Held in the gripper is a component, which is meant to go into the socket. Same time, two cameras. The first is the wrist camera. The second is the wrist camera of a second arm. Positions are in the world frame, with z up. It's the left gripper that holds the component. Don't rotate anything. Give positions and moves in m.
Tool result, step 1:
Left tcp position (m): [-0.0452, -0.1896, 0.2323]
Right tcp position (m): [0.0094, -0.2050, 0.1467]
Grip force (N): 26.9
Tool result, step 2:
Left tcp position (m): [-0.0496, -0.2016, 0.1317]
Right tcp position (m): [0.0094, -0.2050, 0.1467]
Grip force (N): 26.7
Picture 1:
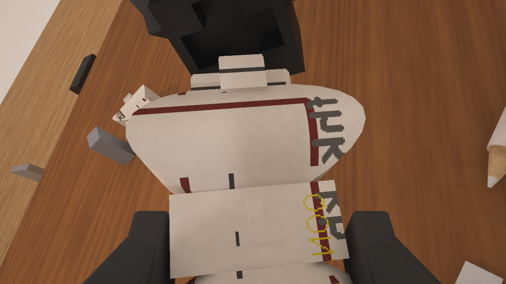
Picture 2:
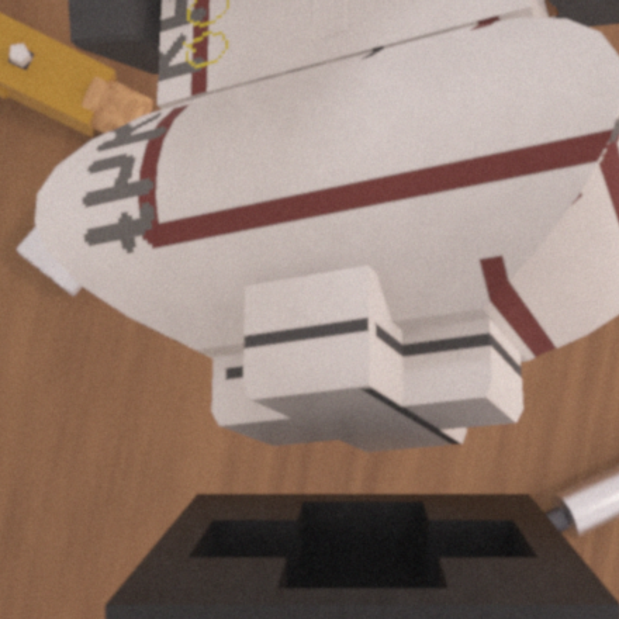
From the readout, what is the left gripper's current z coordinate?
0.1317 m
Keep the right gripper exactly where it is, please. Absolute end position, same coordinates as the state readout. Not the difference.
[0.0094, -0.2050, 0.1467]
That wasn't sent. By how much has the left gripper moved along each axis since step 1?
[-0.0044, -0.0120, -0.1006]
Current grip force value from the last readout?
26.7 N
